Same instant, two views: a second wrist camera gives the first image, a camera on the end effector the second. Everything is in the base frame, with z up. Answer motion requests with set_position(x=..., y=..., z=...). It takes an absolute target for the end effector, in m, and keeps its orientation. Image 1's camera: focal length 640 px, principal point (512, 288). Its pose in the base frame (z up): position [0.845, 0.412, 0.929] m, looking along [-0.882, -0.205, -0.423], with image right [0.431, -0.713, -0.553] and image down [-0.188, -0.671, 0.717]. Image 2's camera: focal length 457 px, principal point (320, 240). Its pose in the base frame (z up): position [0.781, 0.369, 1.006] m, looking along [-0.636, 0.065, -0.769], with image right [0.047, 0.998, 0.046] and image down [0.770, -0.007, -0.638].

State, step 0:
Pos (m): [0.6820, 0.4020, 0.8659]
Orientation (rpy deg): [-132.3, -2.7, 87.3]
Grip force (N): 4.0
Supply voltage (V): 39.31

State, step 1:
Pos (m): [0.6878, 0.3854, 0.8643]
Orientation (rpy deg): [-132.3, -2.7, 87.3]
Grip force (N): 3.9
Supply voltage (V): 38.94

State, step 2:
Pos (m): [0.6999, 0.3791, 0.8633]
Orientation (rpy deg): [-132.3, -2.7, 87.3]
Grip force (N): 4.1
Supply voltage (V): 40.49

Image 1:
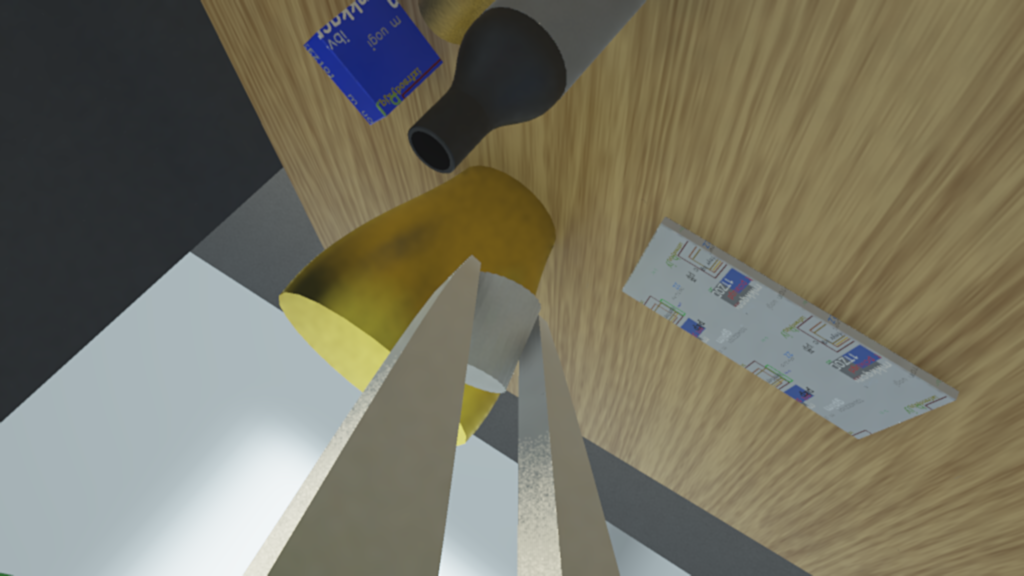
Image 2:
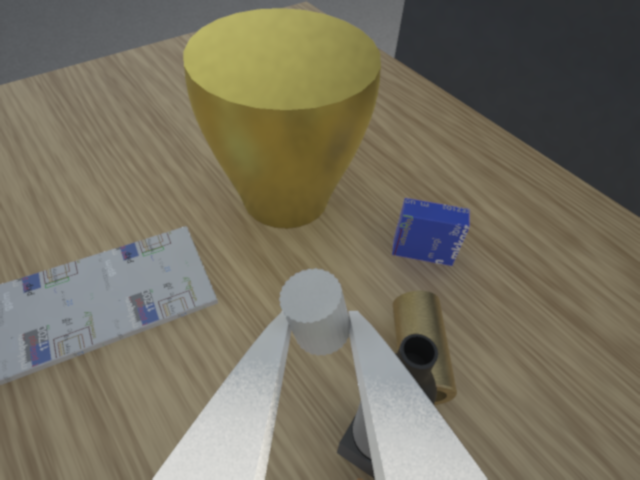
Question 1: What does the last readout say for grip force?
4.1 N
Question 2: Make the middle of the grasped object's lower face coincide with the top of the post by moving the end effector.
set_position(x=0.7025, y=0.4154, z=0.8504)
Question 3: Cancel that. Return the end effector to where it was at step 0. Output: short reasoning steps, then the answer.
Now at [0.6999, 0.3791, 0.8633]
Move by [-0.0179, 0.0229, 0.0026]
x: 0.6999 - 0.0179 = 0.6820
y: 0.3791 + 0.0229 = 0.4020
z: 0.8633 + 0.0026 = 0.8659
So: set_position(x=0.6820, y=0.4020, z=0.8659)
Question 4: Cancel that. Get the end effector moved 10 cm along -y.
set_position(x=0.6999, y=0.2791, z=0.8633)
